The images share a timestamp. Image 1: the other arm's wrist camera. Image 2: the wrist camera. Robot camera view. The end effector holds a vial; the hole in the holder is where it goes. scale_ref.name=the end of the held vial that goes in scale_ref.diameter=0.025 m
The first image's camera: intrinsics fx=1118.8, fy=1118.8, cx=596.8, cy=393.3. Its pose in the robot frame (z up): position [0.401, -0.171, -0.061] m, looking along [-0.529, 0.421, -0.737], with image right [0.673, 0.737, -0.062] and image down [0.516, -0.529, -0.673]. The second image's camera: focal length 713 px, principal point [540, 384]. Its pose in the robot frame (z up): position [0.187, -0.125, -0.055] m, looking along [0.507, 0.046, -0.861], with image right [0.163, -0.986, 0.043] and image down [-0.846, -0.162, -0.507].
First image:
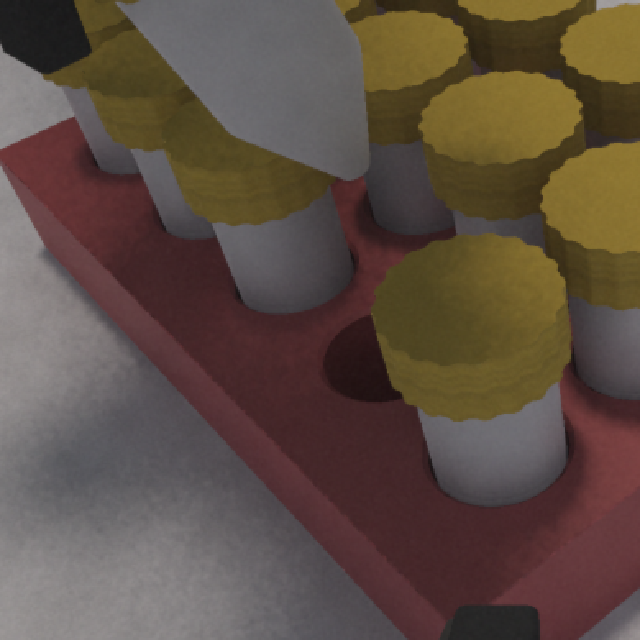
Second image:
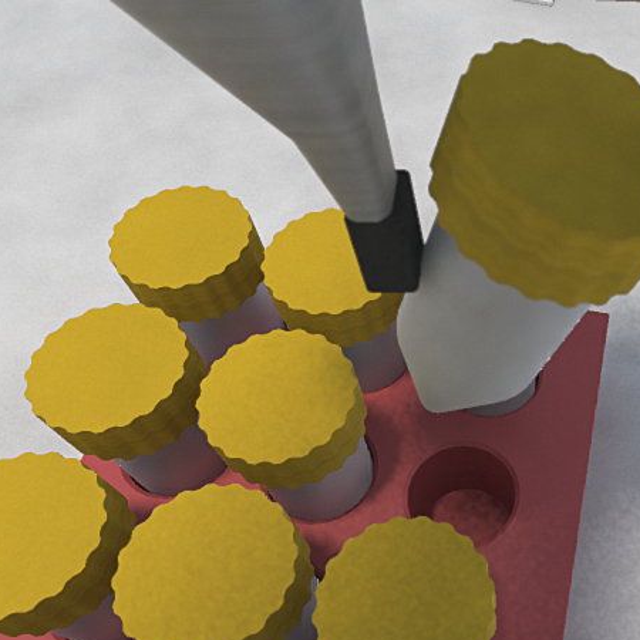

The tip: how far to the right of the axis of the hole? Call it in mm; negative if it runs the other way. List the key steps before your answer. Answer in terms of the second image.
Tip at [435, 398], hole at [461, 493]
Gap along the axis ≈ 44.1 mm
Pushed straight in, it lands at [450, 486]
Its miss has a component of 9.4 px to the left
Scale that way ≈ 4.15 px/mm
Offset = 9.4 / 4.15 = 2.3 mm
So: -2.3
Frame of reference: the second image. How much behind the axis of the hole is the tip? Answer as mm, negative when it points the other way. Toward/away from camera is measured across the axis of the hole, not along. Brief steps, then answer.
The second image: tip at [435, 398], hole at [461, 493]
The first image: tip at [353, 165], hole at [387, 350]
Let g be the gap along the axis, d the offset away from the second image's camera, and s the offset to the right in the second image
s ≈ -2.3 mm
In the second image it looks 18.5 mm out along the axis: 0.38 g + 0.93 d + 0.02 s = 18.5
In the first image it looks 32.1 mm out along the axis: 0.73 g - 0.48 d - 0.49 s = 32.1
Solving: g = 43.8 mm, d = 2.1 mm
So: 2.1
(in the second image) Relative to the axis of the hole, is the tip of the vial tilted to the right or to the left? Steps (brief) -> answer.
Tip at [435, 398]
50 mm back along its center line: [533, 229]
If it were straight, that would be at [404, 209]
The difference has a component of 125.0 px to the right
At about 7.55 px/mm, that's 125.0 / 7.55 = 16.6 mm
Its rear end leans asin(16.6 / 50) = 19° that way, so its tip points to the left
So: left
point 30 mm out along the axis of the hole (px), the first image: [354, 233]
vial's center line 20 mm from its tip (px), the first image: [295, 88]
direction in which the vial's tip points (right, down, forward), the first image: [0.27, 0.43, 0.86]
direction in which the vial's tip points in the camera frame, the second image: [-0.38, 0.47, 0.80]
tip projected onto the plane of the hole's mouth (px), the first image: [402, 345]
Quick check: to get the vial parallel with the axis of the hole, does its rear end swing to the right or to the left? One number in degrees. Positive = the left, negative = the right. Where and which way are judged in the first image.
-16
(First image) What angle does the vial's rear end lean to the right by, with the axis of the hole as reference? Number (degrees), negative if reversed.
-16
